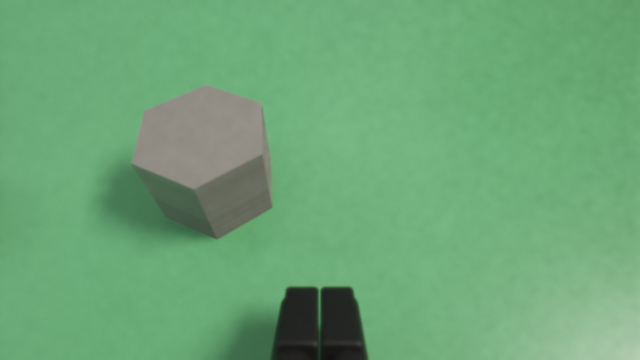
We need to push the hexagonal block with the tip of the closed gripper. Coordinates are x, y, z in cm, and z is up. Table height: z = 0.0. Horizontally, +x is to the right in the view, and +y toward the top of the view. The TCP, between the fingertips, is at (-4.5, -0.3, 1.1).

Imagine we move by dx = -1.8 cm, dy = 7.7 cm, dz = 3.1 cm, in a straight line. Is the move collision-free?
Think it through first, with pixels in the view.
Path of the gripper's tip: (319, 320) to (262, 41)
Height above the table: 1.1 cm to 4.2 cm
After 4.2 cm, a finger hits the hexagonal block at (254, 157).
Answer: No
